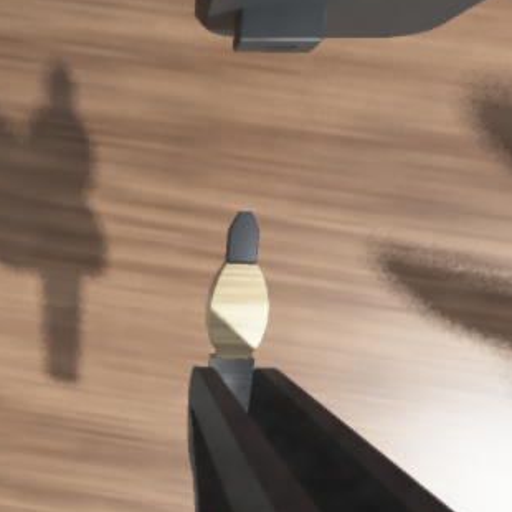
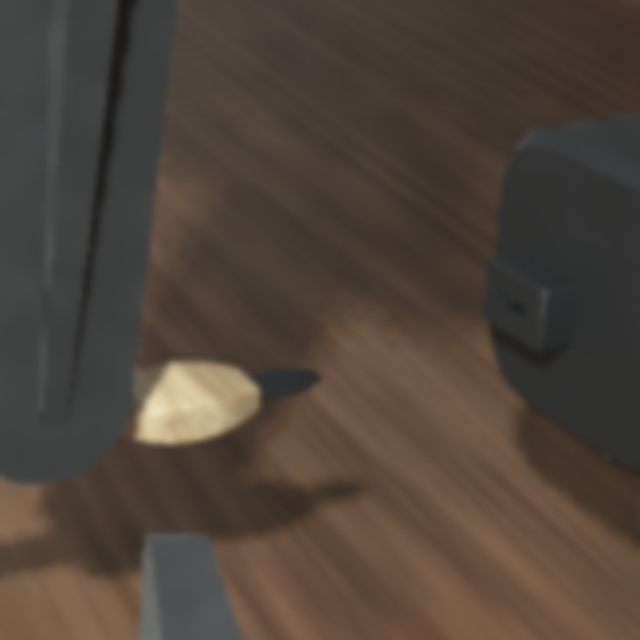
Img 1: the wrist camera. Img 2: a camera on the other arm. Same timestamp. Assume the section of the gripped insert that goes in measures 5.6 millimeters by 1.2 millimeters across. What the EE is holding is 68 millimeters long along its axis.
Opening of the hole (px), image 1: [276, 47]
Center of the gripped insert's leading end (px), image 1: [245, 211]
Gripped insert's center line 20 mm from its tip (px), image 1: [234, 321]
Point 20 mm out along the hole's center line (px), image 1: [266, 179]
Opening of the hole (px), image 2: [511, 305]
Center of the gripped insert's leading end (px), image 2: [317, 375]
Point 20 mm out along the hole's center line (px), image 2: [368, 330]
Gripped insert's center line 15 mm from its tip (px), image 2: [203, 397]
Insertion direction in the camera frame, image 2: [0.93, -0.17, 0.34]
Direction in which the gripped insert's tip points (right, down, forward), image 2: [0.93, -0.19, 0.30]
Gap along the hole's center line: 25.4 mm
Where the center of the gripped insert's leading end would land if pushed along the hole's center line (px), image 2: [497, 343]
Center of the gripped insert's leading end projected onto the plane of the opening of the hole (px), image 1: [256, 55]

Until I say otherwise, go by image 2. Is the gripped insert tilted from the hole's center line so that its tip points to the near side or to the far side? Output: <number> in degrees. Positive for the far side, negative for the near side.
-1.9

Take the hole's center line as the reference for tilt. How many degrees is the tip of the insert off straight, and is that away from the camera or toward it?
1.9°, toward the camera

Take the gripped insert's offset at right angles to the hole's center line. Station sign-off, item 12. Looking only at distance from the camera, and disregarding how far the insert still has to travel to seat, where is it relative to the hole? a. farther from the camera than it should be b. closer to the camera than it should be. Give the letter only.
a

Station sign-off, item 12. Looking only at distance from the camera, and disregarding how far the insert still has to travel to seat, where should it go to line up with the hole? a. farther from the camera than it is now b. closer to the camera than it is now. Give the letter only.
b

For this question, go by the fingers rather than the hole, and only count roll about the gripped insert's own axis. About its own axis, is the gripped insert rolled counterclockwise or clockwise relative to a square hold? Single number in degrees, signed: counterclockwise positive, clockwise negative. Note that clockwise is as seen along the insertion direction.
0.0

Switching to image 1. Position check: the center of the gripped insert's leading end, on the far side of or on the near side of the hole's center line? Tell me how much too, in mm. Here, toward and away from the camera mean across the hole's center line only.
5.4 mm to the far side

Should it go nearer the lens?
Yes
